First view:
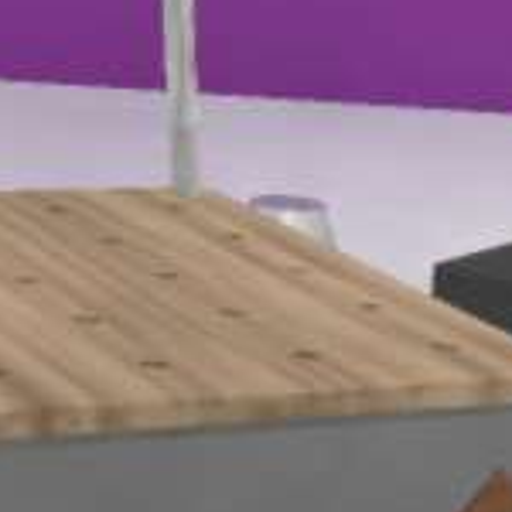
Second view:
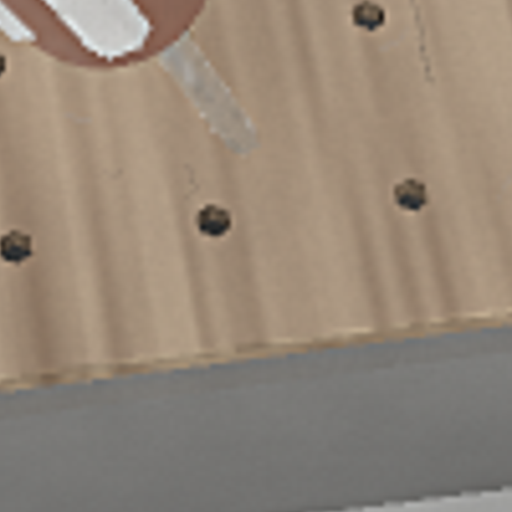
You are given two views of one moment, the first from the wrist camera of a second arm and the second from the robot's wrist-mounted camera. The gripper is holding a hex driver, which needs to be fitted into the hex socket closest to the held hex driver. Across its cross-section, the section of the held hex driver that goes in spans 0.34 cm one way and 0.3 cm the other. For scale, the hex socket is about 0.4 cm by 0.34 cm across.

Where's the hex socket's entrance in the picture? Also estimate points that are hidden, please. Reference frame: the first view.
(152, 364)
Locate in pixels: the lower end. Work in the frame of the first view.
(186, 194)
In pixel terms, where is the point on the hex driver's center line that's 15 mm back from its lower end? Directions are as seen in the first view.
(181, 82)
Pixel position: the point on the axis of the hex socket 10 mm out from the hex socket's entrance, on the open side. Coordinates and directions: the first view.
(157, 286)
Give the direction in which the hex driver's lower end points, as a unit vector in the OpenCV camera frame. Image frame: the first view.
[0.00, 0.80, 0.60]
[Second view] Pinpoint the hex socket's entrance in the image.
(213, 221)
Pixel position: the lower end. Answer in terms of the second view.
(244, 139)
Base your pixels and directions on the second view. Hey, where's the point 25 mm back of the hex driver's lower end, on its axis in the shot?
(205, 88)
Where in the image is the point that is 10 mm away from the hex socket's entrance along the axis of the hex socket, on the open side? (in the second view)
(214, 180)
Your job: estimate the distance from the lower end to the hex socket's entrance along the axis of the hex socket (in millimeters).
21.8
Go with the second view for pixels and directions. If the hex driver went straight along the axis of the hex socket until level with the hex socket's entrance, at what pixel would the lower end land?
(239, 231)
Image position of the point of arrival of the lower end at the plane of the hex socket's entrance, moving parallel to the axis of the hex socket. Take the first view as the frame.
(176, 366)
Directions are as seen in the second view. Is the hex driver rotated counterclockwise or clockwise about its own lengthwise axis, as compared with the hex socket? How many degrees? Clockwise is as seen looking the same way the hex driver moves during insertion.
Hard to tell from this view: probably between 30 degrees clockwise and 10 degrees counterclockwise. A closer look or another angle would help.
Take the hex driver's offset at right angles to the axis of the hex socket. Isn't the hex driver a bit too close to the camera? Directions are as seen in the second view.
Yes
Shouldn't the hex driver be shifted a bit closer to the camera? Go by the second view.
No
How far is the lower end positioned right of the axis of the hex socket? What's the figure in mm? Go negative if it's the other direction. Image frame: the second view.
2.8
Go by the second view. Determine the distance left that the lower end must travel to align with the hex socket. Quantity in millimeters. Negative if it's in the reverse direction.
2.8
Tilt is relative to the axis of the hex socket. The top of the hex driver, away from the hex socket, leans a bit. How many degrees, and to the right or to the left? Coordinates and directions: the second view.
9° to the left
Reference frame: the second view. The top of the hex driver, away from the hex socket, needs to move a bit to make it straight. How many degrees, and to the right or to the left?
9° to the right
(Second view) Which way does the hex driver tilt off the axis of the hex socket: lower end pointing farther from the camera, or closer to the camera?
Farther
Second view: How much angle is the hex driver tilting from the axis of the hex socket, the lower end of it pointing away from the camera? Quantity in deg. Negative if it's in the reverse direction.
16
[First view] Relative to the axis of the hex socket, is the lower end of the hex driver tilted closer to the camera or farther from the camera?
Farther
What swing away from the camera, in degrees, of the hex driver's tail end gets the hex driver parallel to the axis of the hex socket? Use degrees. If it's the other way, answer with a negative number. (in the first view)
18
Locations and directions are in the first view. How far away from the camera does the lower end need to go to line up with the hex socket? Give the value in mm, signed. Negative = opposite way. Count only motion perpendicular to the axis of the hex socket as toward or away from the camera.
0.4
